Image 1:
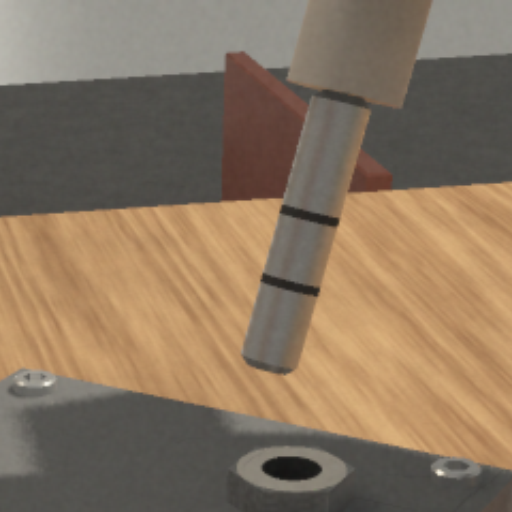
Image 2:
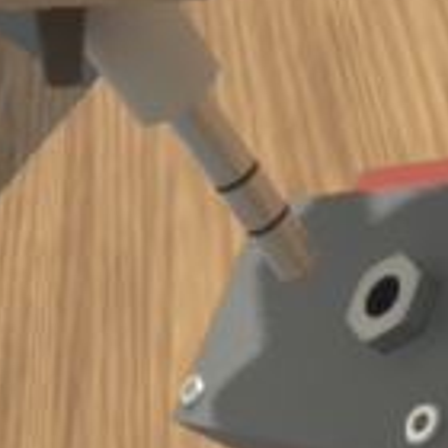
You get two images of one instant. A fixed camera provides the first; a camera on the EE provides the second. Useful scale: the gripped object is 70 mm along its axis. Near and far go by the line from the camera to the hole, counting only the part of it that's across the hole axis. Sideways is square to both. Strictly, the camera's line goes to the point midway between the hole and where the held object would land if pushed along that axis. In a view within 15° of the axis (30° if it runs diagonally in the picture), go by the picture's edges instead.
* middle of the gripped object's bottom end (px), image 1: [266, 369]
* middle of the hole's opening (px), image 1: [291, 468]
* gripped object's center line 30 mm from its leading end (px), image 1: [343, 94]
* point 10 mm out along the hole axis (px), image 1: [295, 385]
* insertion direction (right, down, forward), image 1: [0.04, 0.90, 0.43]
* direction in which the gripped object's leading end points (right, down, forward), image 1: [-0.23, 0.95, 0.22]
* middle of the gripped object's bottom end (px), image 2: [302, 269]
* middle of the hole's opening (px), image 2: [382, 296]
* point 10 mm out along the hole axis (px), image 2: [329, 263]
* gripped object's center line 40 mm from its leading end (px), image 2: [131, 26]
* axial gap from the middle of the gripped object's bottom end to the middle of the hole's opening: 0.0119 m
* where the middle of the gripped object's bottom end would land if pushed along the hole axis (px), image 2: [365, 307]
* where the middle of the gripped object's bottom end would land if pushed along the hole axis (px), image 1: [262, 469]
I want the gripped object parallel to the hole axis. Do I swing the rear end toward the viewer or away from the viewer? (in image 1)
toward
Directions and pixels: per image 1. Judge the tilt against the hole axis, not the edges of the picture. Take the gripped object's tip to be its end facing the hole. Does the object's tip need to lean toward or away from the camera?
It needs to lean away from the camera.
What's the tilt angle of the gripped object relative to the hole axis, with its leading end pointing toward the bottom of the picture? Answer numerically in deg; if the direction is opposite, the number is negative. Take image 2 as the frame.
20
